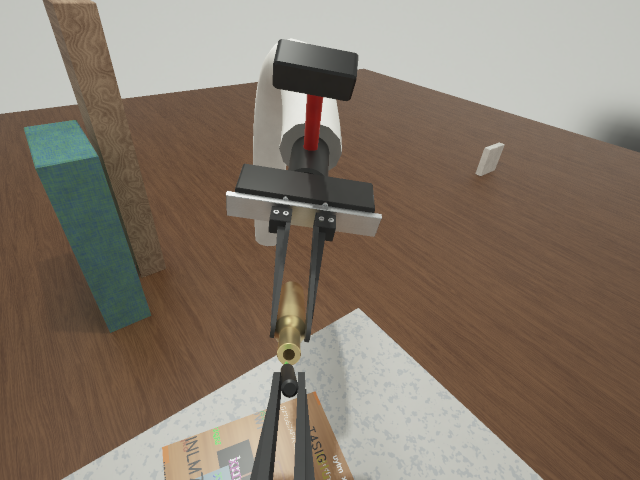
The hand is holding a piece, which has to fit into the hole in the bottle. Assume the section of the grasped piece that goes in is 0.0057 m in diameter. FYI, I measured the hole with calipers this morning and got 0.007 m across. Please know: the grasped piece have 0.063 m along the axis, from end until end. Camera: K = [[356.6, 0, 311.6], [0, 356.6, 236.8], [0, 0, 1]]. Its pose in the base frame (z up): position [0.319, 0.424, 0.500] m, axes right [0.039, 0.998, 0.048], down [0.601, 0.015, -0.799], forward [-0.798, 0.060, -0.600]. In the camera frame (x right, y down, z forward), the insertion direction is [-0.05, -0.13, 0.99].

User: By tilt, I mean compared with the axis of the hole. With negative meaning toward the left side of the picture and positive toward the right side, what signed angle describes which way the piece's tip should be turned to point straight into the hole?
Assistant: +2°
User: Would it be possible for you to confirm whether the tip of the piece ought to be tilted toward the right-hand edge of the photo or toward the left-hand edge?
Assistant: It ought to be tilted toward the right-hand edge.
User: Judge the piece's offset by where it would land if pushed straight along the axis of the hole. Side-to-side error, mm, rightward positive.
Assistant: -1.3 mm
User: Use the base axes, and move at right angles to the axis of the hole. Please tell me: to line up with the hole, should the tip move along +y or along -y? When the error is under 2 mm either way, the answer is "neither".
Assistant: neither
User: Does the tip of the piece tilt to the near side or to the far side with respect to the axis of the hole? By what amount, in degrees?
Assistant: far side, 18°
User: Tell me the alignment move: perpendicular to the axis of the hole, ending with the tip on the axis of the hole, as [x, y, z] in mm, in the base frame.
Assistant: [-0.8, 1.4, 1.5]
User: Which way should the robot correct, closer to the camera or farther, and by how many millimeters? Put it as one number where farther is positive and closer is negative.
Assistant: -1.8 mm
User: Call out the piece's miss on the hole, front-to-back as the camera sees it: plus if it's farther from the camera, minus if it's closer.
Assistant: +1.8 mm
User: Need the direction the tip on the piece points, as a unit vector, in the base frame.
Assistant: [-0.68, -0.03, -0.74]
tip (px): [286, 362]
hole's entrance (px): [288, 354]
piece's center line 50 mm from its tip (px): [288, 381]
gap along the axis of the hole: 6.0 mm
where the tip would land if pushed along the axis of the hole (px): [286, 357]
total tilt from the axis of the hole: 18°
